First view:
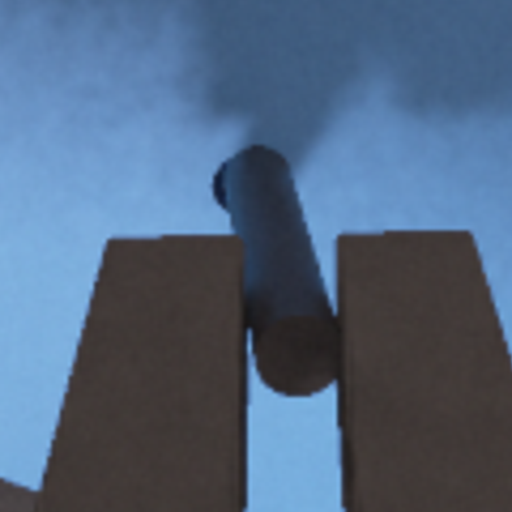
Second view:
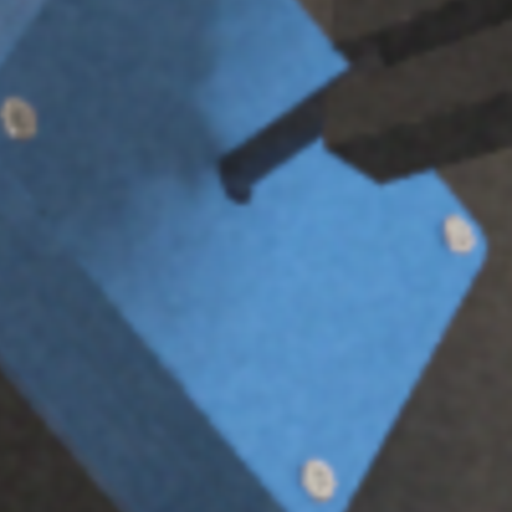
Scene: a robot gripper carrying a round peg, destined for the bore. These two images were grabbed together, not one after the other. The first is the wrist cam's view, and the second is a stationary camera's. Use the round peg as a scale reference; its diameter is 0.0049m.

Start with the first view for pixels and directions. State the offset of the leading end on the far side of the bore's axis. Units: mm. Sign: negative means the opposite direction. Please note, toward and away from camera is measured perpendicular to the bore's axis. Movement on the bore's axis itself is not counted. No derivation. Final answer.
-1.0
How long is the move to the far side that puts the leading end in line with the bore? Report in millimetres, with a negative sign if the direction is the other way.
1.0
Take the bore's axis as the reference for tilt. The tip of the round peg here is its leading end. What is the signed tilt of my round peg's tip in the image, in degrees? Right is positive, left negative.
-4°
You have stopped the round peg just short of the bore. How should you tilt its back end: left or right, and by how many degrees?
Left, 4°
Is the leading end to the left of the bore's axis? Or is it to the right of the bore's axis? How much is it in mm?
0.6 mm right
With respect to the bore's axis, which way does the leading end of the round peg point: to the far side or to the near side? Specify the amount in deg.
7° to the far side
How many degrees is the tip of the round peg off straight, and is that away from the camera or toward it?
7°, away from the camera
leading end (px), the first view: (257, 177)
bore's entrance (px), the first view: (249, 187)
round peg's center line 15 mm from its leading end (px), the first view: (275, 254)
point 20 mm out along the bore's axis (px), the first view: (247, 334)
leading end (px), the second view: (233, 173)
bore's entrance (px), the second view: (236, 183)
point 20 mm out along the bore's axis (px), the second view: (361, 127)
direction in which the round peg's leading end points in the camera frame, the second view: [-0.58, 0.48, 0.66]
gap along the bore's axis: 0.5 mm
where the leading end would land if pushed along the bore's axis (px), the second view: (230, 175)
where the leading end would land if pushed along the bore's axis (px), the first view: (257, 174)
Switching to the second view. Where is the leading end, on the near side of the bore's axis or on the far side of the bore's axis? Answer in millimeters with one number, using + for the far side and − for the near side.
-0.3
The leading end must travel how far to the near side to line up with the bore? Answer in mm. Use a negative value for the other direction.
-0.3
